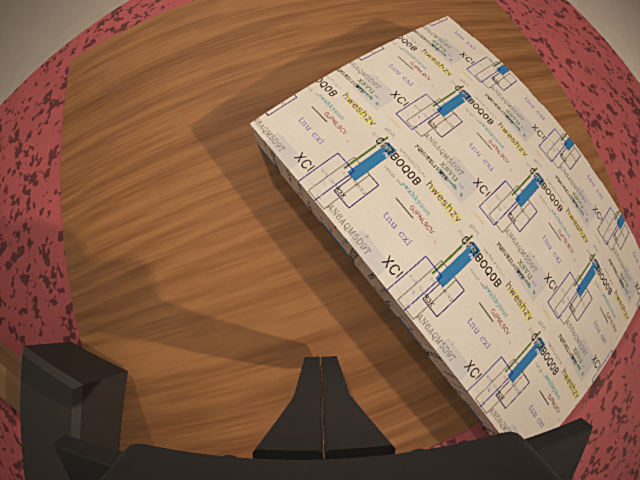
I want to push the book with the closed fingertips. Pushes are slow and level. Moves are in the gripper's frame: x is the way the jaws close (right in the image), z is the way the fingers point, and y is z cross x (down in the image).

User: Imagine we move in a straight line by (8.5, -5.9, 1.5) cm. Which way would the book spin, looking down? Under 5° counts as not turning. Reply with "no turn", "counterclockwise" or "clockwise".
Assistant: no turn
